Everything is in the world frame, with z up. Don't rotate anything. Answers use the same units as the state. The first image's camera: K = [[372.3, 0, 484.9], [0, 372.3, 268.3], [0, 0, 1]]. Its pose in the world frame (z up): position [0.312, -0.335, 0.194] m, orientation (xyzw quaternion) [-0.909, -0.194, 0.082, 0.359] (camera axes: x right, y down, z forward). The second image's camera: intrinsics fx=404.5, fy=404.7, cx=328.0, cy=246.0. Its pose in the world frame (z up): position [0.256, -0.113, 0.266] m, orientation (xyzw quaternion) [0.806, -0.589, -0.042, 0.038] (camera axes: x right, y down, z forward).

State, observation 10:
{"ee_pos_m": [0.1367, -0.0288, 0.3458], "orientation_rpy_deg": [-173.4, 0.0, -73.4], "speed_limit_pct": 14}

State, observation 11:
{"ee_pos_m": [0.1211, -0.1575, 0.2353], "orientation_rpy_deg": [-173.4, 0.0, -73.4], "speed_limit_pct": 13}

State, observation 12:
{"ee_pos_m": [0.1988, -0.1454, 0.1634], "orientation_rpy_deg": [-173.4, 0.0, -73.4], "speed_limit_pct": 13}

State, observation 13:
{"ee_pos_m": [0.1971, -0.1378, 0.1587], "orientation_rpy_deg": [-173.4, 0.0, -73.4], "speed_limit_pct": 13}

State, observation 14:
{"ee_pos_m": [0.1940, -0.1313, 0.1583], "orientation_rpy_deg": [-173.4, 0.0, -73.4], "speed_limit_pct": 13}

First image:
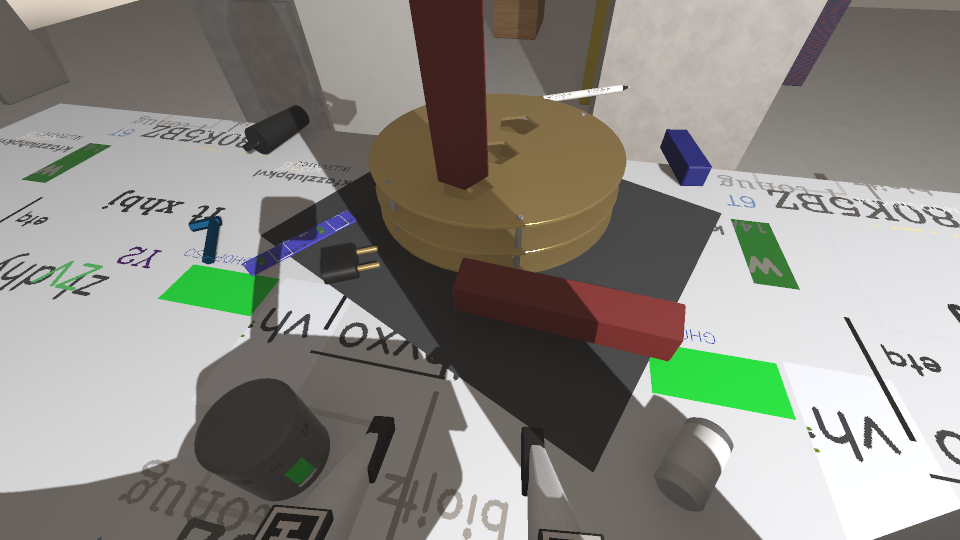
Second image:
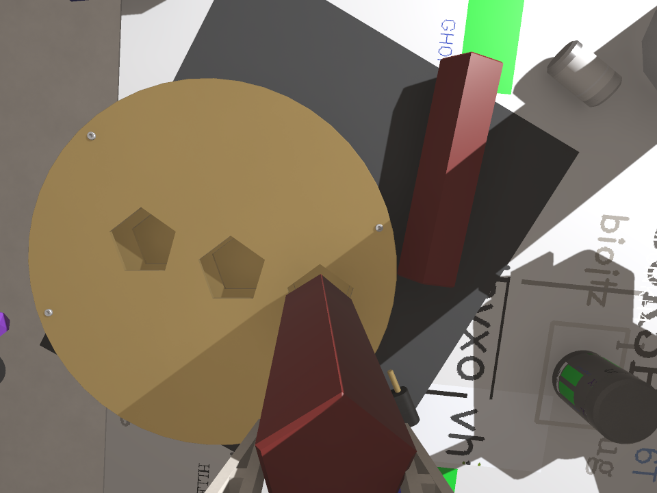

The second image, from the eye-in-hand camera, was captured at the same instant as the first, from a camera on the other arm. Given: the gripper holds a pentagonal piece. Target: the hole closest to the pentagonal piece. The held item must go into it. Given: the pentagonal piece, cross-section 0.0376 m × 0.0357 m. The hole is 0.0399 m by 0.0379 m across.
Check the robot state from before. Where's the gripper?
[0.1940, -0.1313, 0.1583]
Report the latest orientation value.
[-173.4, 0.0, -73.4]
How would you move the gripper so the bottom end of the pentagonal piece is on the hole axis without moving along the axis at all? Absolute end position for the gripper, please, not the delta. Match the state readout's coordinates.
[0.1969, -0.1313, 0.1583]
